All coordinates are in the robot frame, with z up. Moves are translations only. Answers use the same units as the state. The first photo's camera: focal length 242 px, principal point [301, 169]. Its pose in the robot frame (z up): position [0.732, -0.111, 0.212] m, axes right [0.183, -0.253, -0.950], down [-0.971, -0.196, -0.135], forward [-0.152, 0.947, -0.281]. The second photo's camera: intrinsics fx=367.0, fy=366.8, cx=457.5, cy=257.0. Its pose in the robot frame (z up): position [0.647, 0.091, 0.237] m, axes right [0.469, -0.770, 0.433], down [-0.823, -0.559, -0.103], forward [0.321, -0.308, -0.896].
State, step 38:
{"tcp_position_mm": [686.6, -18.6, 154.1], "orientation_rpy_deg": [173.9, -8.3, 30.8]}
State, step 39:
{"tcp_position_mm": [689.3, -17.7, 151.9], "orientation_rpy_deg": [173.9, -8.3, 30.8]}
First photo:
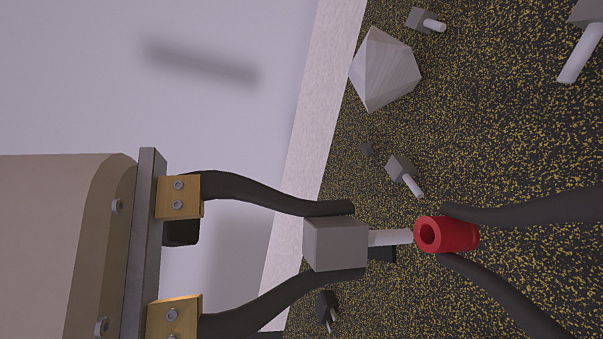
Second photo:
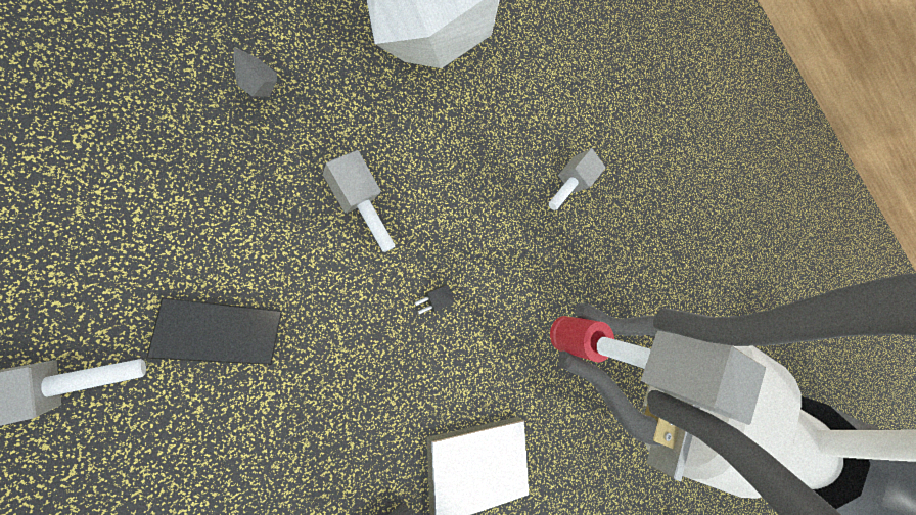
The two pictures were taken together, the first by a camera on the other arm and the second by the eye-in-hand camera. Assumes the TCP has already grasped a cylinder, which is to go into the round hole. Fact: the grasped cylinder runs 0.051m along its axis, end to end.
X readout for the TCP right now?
689.3
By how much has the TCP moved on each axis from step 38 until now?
[2.7, 0.9, -2.2]
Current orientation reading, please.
[173.9, -8.3, 30.8]
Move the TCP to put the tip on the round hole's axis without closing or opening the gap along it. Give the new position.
[691.8, -21.3, 152.1]
